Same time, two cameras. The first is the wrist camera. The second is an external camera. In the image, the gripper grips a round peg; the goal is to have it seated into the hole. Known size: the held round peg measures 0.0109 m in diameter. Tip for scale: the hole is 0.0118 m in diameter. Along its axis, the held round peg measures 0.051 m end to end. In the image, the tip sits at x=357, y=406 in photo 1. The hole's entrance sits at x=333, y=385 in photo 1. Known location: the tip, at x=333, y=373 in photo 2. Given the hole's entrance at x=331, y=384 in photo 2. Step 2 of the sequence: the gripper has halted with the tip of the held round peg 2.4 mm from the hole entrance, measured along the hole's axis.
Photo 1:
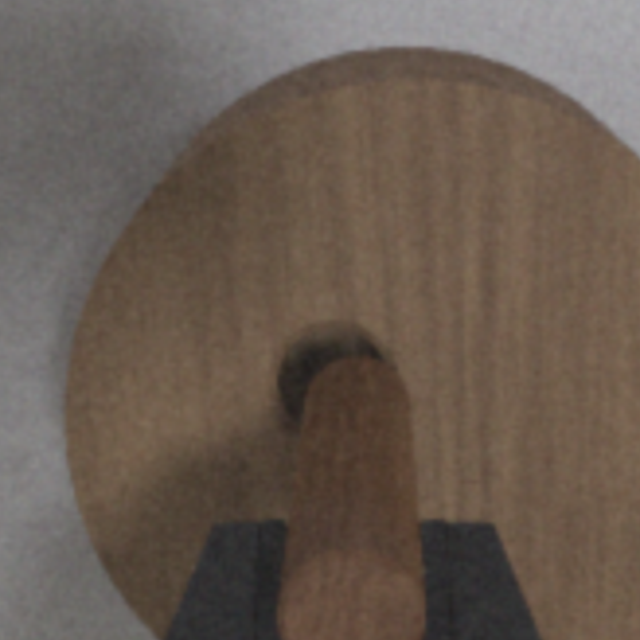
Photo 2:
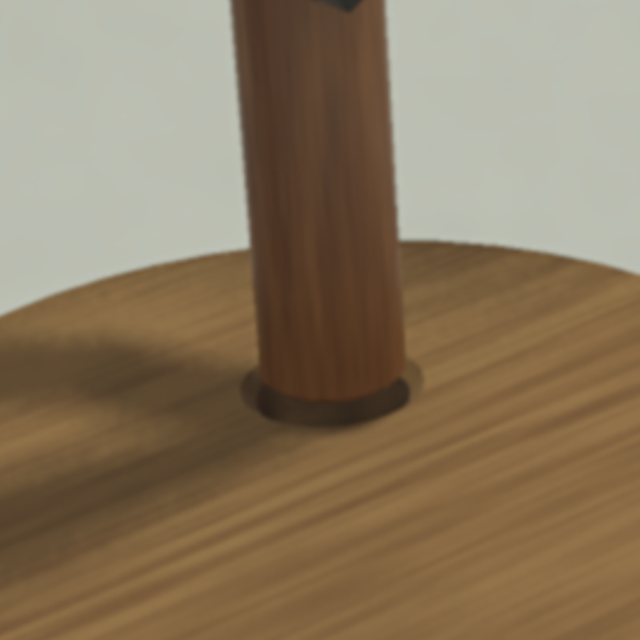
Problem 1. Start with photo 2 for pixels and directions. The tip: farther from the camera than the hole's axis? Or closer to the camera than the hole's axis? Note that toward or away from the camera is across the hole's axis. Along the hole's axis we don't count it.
closer
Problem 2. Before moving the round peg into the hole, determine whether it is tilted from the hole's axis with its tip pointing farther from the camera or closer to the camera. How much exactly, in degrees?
0°
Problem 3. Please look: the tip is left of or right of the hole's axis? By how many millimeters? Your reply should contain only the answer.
0.2 mm right
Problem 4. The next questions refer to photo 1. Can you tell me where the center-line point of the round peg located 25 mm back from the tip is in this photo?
x=355, y=492
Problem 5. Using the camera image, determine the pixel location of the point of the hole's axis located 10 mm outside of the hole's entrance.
x=331, y=415
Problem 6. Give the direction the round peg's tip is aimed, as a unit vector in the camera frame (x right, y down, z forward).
[0.00, -0.42, 0.91]
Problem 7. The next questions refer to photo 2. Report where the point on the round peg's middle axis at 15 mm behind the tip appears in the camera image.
x=320, y=188
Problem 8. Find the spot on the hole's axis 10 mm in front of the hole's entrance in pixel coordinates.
x=323, y=264
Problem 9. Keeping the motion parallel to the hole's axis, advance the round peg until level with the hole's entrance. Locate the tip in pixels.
x=335, y=401
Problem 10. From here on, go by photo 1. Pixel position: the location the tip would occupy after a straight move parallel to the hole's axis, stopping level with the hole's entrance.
x=357, y=399
